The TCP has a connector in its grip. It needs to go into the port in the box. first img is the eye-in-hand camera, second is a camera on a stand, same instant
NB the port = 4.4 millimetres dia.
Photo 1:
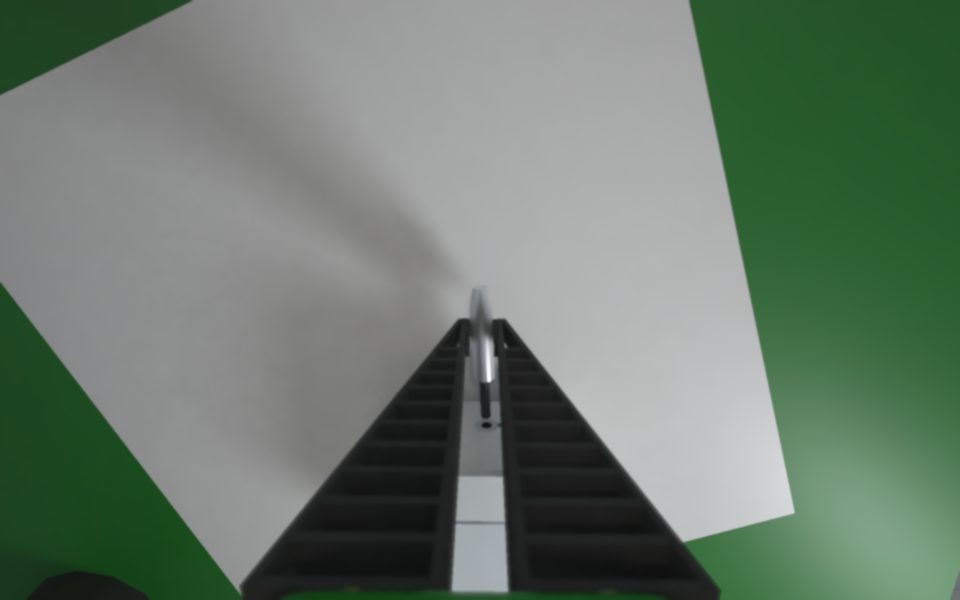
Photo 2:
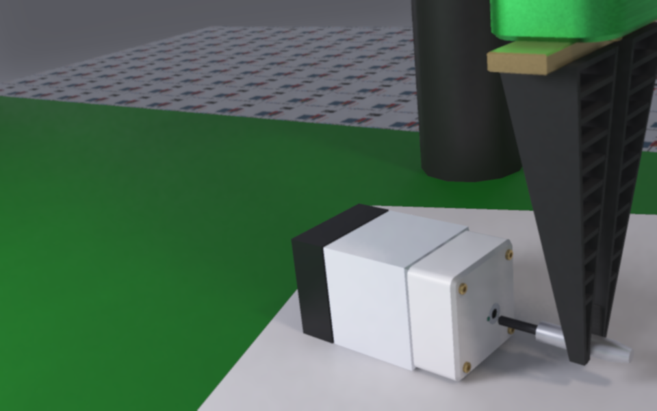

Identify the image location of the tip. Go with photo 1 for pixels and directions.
(485, 417)

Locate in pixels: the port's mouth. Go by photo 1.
(486, 425)

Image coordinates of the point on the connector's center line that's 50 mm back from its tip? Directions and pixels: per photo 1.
(480, 298)

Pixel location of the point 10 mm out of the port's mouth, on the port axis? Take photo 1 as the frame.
(486, 403)

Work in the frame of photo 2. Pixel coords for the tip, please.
(499, 319)

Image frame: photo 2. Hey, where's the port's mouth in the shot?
(494, 313)

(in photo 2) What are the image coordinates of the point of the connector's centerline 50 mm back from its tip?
(620, 352)

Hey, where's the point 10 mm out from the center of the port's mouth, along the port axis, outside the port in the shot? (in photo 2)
(516, 319)

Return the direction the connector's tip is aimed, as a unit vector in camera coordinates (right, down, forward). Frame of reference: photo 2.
[-0.78, -0.16, 0.60]

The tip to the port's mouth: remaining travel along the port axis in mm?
2.1 mm

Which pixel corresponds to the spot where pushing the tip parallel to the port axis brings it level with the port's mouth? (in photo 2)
(494, 318)

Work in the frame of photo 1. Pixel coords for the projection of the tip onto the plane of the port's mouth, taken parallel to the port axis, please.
(485, 421)

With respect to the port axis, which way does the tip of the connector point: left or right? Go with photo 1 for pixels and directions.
right

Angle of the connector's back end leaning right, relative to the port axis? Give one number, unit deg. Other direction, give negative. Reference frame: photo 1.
-2

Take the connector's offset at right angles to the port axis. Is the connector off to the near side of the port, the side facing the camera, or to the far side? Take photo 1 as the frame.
far

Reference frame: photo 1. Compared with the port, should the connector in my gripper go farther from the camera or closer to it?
It should go closer to the camera.

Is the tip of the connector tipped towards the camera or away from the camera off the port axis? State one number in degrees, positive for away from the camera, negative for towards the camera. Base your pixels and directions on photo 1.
-1

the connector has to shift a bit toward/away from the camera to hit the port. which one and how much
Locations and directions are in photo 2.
toward, 1.5 mm

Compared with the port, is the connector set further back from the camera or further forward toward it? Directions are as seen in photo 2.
Further back
